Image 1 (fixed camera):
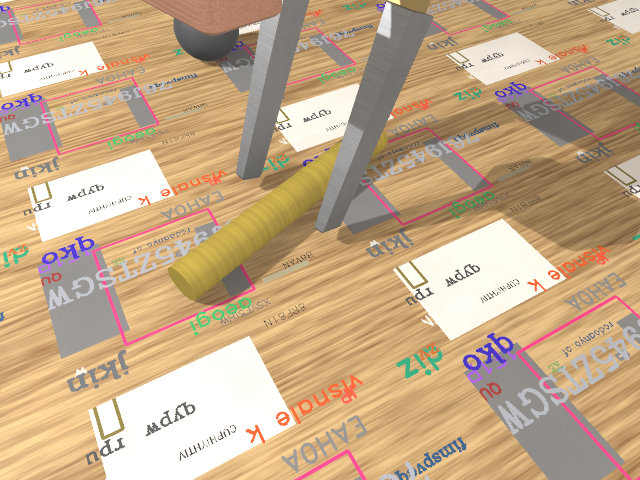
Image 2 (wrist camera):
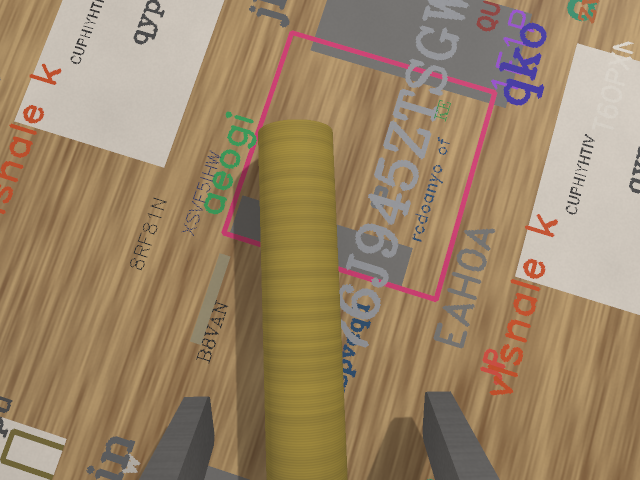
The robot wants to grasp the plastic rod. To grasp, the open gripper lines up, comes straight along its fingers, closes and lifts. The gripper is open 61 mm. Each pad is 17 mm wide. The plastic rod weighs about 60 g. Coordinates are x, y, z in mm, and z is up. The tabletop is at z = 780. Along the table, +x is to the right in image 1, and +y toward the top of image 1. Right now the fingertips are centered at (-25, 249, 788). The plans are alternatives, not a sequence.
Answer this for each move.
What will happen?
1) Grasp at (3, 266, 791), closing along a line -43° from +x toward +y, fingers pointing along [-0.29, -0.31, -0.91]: It's held firmly, and lifts cleanly.
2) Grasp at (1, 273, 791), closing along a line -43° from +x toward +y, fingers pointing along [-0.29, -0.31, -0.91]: It's held firmly, and lifts cleanly.
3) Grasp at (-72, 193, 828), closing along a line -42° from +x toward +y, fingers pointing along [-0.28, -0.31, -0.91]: The fingers miss it, and close on air.
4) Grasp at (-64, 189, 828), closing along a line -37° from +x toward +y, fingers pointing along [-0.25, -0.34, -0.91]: The fingers miss it, and close on air.
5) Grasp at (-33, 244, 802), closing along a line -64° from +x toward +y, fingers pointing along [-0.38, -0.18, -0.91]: It slips out of the fingers as they lift.
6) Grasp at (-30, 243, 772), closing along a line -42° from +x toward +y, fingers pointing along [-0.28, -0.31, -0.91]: A finger hits the table on the way in.
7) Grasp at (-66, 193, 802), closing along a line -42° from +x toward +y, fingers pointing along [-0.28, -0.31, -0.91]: It slips out of the fingers as they lift.
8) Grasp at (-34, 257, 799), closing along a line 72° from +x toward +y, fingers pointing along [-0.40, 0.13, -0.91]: A finger hits the plastic rod on the way in.
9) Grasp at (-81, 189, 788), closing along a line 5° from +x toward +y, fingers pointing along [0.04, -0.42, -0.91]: A finger hits the plastic rod on the way in.
